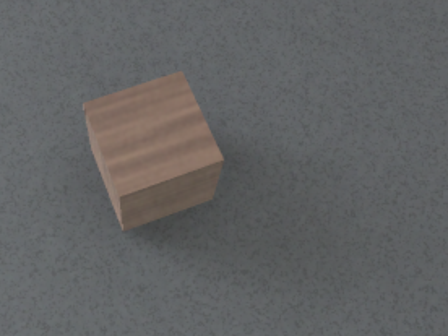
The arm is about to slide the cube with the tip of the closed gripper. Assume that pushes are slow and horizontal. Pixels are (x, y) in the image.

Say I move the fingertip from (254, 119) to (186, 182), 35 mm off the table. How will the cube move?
It slides, and turns clockwise by about 35° (seen from above).
